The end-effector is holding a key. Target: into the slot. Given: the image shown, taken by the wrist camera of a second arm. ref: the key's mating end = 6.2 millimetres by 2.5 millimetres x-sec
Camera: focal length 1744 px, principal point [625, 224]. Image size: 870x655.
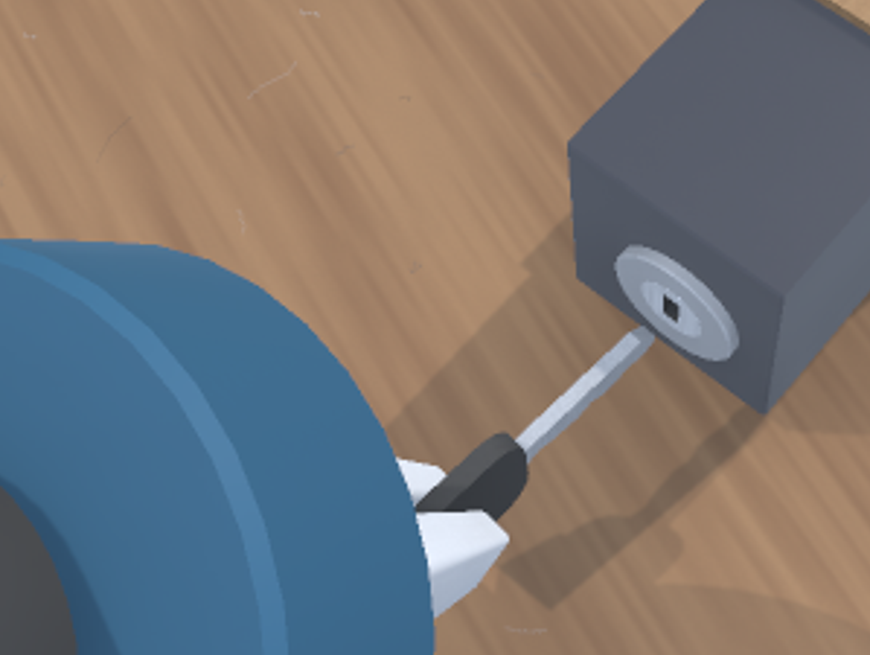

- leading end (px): [648, 333]
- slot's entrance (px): [671, 309]
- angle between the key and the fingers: 55°
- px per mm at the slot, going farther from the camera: 2.2
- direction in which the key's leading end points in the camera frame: [0.70, -0.63, 0.34]
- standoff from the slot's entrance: 5.6 mm
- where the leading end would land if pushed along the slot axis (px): [670, 308]
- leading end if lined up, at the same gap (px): [649, 334]
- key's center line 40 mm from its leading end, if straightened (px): [479, 521]
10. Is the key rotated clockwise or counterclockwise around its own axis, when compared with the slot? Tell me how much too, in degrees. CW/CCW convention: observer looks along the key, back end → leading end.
Unclear from this view: probably between 28° clockwise and 7° counterclockwise. A closer look or another angle would help.
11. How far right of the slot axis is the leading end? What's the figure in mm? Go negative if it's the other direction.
-0.2
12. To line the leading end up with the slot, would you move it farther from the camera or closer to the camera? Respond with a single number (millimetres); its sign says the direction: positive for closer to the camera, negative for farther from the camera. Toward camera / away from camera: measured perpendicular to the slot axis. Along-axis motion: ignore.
-0.2
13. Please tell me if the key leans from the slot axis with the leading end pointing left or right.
right
